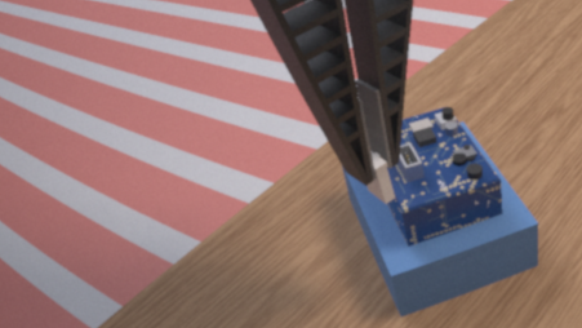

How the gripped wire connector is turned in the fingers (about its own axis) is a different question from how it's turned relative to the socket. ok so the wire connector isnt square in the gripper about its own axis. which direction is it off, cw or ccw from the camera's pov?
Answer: cw
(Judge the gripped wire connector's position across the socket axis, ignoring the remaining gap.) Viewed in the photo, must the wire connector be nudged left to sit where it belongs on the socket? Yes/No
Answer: No
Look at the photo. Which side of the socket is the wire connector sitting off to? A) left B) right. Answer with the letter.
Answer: A
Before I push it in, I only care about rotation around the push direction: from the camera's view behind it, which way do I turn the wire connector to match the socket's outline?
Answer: Clockwise
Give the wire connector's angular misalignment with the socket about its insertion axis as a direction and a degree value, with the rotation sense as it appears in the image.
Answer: anticlockwise 18.7 deg
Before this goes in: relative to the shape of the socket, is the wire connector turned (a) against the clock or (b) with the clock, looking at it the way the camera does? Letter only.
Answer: a
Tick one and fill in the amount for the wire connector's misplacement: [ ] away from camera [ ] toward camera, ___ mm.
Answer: Toward camera, 27.5 mm
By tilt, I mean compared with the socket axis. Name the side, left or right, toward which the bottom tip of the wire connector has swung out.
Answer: right
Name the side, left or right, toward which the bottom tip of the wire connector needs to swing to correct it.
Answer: left
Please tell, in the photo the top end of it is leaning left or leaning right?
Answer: left
